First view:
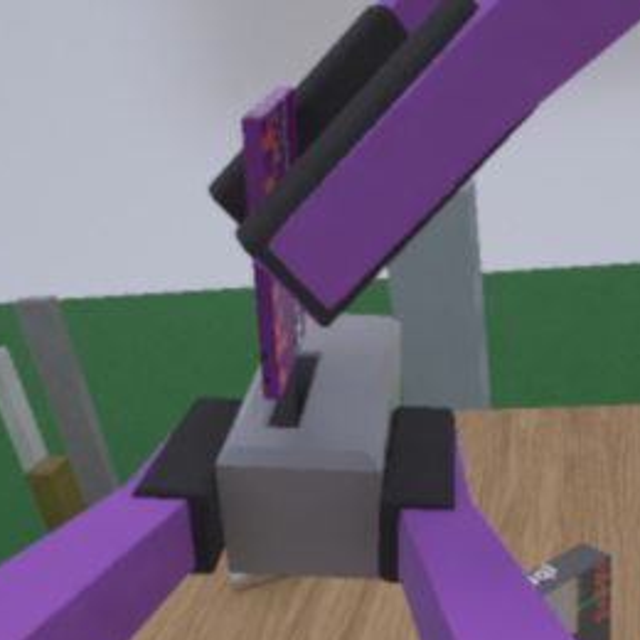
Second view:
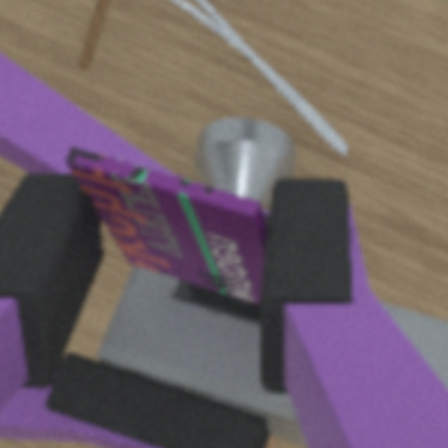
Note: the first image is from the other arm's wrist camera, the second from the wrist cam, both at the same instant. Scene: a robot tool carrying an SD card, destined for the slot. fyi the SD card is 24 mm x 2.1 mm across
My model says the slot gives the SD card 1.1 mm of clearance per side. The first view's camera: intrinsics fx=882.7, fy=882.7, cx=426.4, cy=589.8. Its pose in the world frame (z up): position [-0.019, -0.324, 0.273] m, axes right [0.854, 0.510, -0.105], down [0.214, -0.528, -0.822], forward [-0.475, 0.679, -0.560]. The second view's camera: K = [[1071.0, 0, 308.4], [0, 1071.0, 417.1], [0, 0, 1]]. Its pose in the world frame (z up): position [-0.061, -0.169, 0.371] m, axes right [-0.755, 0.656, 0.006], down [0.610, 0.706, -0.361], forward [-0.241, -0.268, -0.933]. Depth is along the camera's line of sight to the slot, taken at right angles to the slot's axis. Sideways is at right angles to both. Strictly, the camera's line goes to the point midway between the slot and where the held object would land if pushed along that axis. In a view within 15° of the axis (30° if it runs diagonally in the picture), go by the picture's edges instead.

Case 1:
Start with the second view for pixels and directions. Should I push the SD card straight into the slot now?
No. Move the SD card 5.3 mm right and 4.4 mm to the near side. Then guide it straight in.

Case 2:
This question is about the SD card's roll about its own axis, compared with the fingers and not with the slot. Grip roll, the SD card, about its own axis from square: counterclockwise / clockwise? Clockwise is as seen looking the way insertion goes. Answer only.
Clockwise
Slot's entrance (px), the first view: (294, 386)
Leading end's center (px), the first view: (286, 364)
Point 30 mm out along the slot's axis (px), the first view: (281, 165)
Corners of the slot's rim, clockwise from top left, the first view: (293, 351), (320, 352), (296, 426), (264, 425)
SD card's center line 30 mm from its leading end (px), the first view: (270, 119)
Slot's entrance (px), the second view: (256, 308)
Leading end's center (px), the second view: (206, 281)
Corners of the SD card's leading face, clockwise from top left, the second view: (134, 251), (286, 298), (281, 311), (128, 264)
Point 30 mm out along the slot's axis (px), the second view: (226, 224)
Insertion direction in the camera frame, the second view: [0.08, 0.25, 0.97]
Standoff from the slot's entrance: 6.3 mm
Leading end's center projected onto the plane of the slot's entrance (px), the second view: (214, 296)
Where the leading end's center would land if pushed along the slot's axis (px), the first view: (289, 406)
